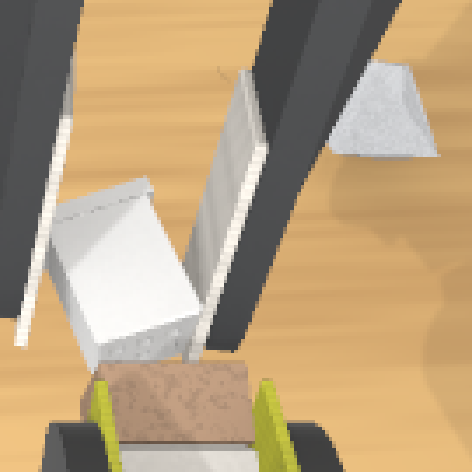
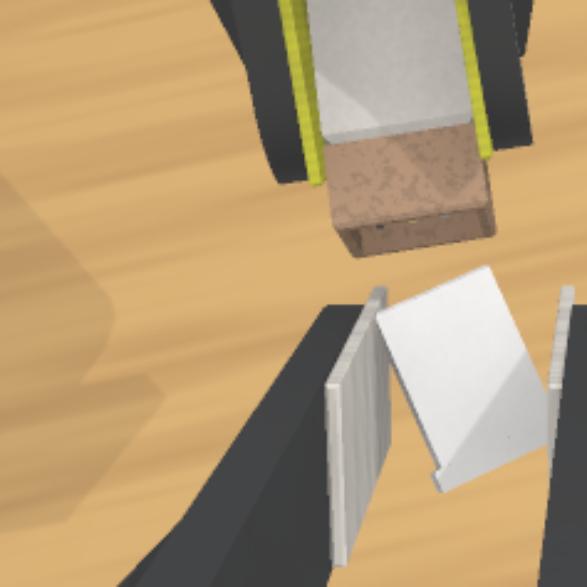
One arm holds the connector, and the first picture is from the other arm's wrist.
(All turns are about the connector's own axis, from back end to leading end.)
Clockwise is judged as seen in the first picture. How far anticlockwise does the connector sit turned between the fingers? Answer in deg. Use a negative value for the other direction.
+10
